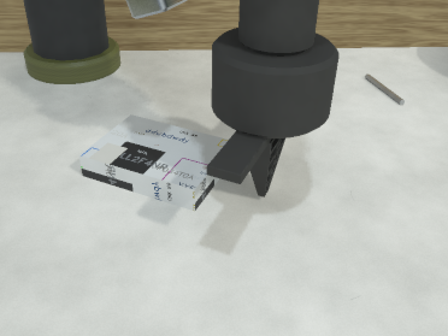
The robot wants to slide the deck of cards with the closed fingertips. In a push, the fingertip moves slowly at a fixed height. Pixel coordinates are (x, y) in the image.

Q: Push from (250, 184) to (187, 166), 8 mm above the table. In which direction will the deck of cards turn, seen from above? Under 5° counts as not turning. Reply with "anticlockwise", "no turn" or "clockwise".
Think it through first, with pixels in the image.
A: In the image, it goes mostly left.
The center of mass is at (159, 158).
The push's line passes through the center of mass.
Pushing left, through the center of mass, slides it with almost no turn.
Answer: no turn
